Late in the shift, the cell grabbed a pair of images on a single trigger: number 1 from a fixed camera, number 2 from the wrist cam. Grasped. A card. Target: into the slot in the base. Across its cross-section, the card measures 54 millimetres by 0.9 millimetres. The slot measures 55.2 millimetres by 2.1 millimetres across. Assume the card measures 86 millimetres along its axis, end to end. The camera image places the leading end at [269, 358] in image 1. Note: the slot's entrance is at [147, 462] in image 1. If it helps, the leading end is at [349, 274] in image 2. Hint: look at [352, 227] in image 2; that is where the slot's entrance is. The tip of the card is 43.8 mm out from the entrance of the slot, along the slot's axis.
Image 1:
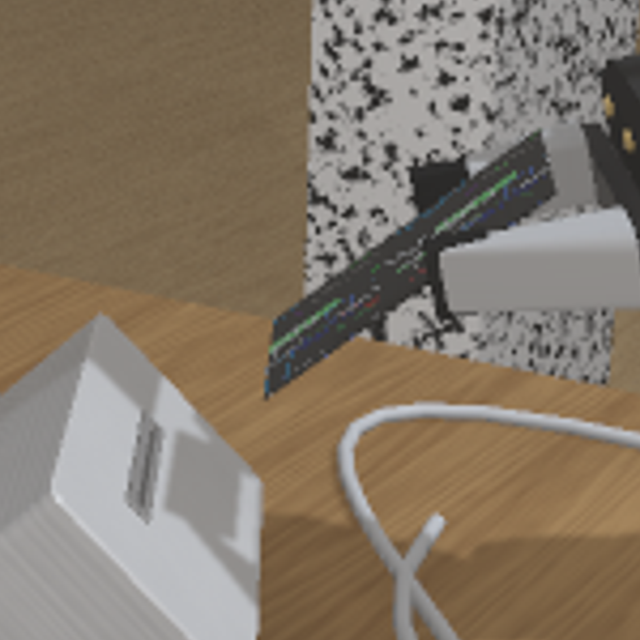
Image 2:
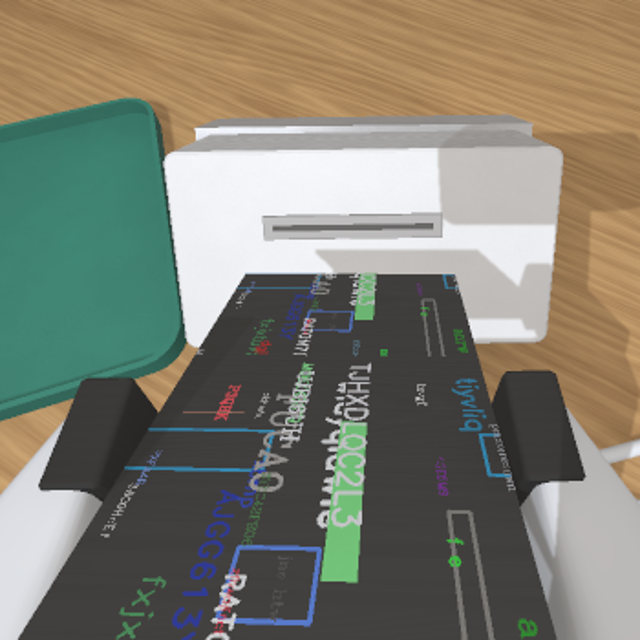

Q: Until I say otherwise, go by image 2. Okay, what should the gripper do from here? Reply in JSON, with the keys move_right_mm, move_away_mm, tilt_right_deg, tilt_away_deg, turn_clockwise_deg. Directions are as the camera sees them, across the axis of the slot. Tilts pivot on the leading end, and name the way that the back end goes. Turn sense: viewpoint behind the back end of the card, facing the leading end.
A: {"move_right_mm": -0.1, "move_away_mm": 1.7, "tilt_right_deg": 2, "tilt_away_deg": -2, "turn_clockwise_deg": 0}
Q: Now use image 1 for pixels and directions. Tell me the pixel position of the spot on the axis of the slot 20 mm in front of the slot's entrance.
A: [204, 418]
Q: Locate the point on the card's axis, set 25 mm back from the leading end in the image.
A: [346, 303]
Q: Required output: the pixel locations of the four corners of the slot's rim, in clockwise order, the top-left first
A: [152, 421], [157, 427], [143, 508], [137, 502]
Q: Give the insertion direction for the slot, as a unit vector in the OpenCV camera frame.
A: [-0.71, 0.61, 0.36]
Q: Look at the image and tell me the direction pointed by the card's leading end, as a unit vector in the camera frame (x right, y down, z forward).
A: [-0.72, 0.57, 0.39]
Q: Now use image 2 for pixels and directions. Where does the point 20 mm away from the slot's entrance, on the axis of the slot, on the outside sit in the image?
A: [351, 248]
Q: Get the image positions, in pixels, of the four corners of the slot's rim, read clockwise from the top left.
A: [272, 225], [432, 223], [432, 229], [273, 231]
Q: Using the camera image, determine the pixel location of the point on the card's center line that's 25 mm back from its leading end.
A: [340, 327]
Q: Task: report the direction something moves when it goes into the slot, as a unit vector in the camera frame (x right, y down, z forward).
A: [-0.01, -0.28, 0.96]
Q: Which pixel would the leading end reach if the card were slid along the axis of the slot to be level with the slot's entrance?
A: [353, 222]
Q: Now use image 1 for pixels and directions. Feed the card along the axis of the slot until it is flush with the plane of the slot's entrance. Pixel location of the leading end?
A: [143, 458]
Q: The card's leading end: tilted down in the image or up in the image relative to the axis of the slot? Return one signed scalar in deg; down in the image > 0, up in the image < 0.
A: -3
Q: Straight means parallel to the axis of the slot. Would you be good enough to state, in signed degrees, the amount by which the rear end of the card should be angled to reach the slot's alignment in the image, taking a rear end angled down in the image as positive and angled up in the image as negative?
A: -3°
